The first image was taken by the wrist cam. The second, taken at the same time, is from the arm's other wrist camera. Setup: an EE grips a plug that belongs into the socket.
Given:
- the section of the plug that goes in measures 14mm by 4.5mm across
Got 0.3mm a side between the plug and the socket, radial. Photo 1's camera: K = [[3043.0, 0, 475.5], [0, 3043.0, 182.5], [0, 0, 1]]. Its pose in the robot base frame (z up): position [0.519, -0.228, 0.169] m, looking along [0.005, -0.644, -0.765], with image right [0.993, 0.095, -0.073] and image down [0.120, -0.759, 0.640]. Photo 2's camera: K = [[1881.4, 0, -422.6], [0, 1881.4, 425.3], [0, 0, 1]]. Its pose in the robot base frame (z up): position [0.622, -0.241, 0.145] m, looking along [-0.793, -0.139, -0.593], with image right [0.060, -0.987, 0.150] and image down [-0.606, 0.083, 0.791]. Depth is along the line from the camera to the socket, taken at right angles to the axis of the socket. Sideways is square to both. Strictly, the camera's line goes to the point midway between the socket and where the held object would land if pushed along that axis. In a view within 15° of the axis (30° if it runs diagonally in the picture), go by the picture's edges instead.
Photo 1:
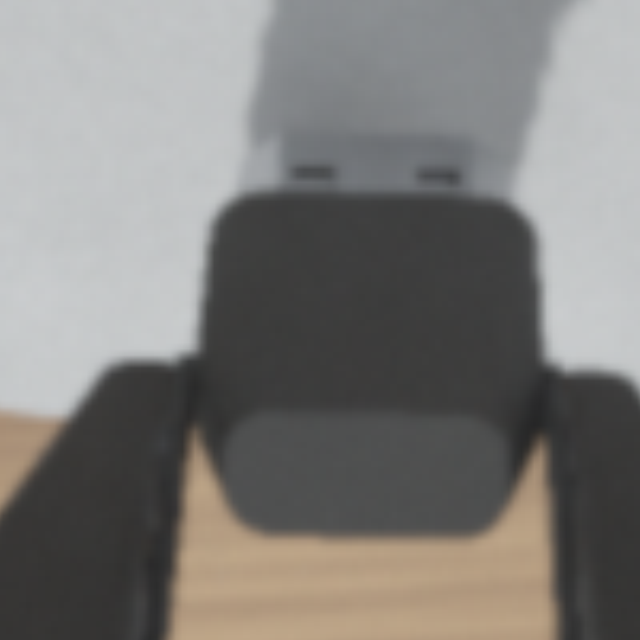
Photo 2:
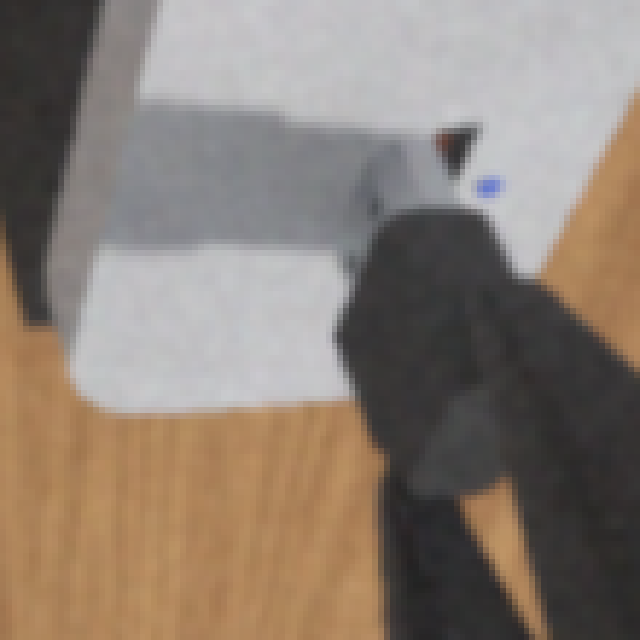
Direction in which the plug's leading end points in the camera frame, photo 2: [0.00, -0.75, 0.66]
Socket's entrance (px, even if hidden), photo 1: (384, 226)
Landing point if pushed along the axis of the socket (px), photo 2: (373, 196)
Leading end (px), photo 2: (375, 202)
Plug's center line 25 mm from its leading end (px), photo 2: (470, 430)
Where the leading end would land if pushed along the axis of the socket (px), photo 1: (377, 161)
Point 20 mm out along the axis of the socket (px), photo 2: (509, 381)
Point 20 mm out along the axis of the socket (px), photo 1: (342, 472)
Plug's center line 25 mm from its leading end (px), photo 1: (367, 459)
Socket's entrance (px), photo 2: (423, 190)
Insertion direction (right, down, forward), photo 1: [0.07, -0.57, 0.82]
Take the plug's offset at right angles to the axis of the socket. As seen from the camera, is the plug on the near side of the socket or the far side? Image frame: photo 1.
near
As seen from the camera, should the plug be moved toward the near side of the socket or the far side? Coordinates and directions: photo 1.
far
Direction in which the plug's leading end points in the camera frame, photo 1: [-0.01, -0.52, 0.85]
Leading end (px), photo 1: (376, 169)
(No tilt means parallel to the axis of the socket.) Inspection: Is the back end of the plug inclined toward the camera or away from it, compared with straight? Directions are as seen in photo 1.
The back end is inclined 4° toward the camera.
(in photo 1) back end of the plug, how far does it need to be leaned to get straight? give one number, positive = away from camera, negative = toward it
+4°
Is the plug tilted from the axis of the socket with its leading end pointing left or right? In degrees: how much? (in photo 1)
Left, 4°
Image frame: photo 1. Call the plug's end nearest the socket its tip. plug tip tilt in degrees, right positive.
-4
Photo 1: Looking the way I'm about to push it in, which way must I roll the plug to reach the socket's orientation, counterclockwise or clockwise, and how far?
Counterclockwise, 3°.
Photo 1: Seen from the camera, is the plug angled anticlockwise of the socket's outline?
No
